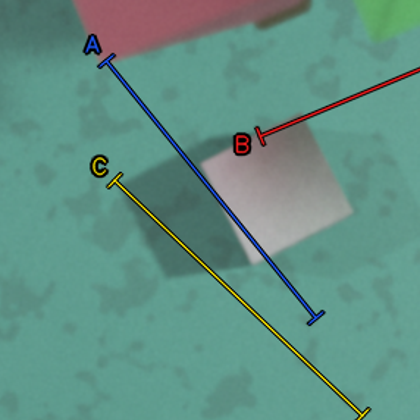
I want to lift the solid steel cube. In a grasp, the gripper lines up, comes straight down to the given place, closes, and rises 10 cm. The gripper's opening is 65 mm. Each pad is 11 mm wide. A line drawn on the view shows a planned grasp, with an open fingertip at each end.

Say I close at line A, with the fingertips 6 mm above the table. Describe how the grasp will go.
It's held firmly, and lifts cleanly.
